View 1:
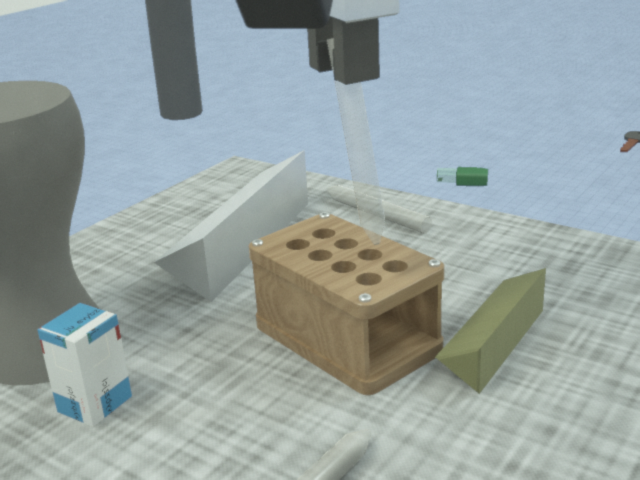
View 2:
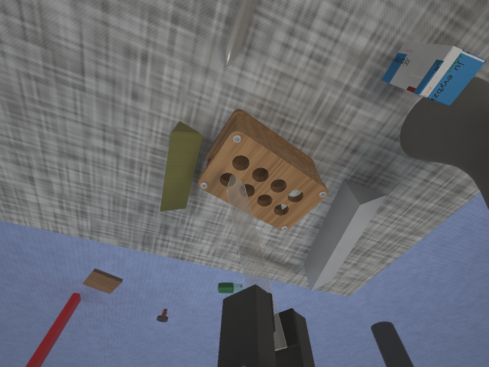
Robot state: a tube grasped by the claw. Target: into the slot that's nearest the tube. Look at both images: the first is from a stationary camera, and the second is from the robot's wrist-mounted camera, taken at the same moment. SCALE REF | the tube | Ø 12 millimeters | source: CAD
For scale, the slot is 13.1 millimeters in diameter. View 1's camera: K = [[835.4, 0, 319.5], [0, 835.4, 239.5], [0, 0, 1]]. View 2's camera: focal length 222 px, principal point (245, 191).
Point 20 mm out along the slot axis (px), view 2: (240, 177)
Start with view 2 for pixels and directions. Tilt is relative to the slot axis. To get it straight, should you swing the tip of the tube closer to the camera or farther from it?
farther
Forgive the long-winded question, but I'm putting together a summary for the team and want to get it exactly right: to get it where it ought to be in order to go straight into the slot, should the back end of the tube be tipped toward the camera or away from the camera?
Toward
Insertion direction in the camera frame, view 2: [0.00, -0.60, 0.80]
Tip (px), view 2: (233, 176)
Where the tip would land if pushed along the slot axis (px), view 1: (377, 281)
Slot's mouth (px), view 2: (240, 163)
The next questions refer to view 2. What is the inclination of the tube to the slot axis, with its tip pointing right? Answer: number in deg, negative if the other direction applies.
-13
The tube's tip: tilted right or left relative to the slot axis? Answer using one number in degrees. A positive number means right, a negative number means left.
-13
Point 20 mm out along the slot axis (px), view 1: (367, 242)
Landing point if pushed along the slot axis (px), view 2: (234, 161)
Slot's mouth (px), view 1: (368, 279)
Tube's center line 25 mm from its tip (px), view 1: (367, 193)
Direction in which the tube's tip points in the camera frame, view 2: [-0.20, -0.76, 0.62]
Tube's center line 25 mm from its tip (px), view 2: (239, 205)
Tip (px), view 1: (376, 244)
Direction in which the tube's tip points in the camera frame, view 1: [0.18, 0.97, 0.17]
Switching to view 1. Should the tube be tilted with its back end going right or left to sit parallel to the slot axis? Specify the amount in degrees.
8 deg right
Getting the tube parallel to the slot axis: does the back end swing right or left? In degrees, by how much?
8 deg right
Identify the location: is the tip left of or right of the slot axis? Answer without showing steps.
Right
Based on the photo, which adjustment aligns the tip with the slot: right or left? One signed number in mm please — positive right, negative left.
-4.4
